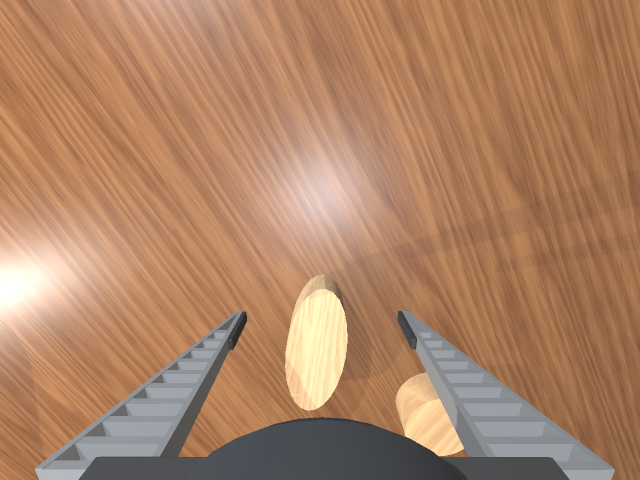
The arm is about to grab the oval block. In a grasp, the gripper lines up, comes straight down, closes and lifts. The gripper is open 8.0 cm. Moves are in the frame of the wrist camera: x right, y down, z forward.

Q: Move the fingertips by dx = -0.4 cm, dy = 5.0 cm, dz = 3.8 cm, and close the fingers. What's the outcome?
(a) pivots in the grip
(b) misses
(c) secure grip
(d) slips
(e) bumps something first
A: c

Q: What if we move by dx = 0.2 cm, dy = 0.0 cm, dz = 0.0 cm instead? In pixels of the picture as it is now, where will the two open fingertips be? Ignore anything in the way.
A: [250, 316] and [400, 315]

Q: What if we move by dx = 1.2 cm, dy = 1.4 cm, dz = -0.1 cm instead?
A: [269, 342] and [420, 342]
